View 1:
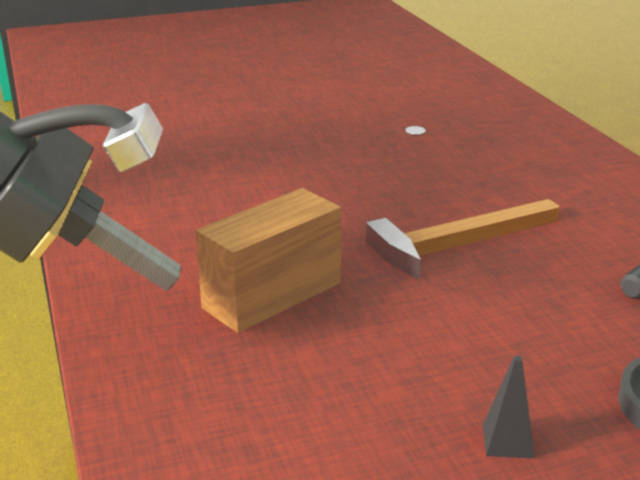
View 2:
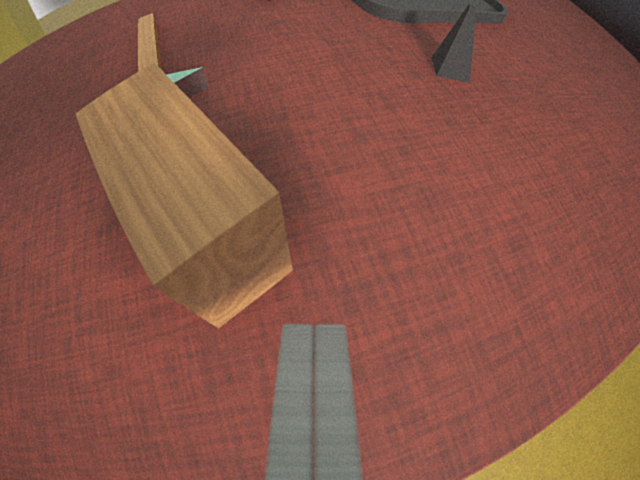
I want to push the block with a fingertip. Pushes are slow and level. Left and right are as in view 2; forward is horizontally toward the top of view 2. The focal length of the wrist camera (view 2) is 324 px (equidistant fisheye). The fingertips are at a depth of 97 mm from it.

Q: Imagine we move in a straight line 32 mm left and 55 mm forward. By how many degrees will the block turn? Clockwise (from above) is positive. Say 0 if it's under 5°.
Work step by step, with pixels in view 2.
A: The push goes from [314, 339] to [231, 189].
In view 2, it goes mostly up.
The center of mass is at [177, 190]. Projected to the push's height, it's at [162, 164].
The push's line passes right of the center of mass.
Pushing up, right of the center of mass, turns it counterclockwise.
Answer: -9
